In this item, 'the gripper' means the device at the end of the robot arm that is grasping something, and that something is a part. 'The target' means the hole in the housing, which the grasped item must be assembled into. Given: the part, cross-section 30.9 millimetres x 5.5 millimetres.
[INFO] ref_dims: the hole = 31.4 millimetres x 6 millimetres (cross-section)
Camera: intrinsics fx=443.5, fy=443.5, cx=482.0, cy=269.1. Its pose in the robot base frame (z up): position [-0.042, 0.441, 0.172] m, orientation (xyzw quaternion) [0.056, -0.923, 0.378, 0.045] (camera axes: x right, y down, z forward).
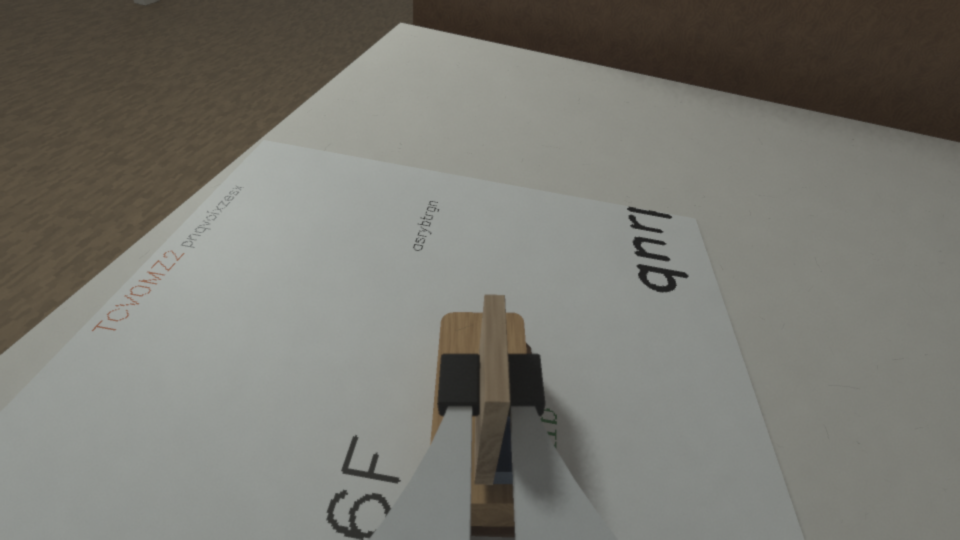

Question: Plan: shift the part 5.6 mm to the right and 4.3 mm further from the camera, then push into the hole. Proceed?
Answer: Not yet. Swing the part's tail end 3° to the left, pivoting on its tip. Then make that move, and guide it straight in.
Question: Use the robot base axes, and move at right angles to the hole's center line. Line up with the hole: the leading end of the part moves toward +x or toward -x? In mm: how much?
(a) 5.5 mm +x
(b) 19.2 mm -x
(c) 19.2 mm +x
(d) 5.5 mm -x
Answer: d
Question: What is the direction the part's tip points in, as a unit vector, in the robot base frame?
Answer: [-0.07, 0.00, -1.00]
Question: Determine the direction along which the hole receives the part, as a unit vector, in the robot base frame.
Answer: [-0.12, -0.01, -0.99]
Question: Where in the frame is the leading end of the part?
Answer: (483, 433)
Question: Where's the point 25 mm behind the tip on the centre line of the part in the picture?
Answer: (488, 395)
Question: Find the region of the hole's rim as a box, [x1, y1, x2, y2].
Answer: [491, 379, 512, 472]
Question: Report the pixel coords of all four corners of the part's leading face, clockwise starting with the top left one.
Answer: (475, 389), (491, 390), (492, 485), (474, 484)
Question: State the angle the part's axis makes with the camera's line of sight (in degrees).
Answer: 24
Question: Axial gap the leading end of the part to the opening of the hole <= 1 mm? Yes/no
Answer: Yes
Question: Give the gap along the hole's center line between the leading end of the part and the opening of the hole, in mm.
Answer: 0.3
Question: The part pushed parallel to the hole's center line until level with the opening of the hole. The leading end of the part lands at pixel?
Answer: (483, 434)
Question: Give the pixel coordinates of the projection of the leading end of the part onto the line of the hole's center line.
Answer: (501, 421)
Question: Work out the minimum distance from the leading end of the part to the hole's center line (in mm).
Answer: 7.1
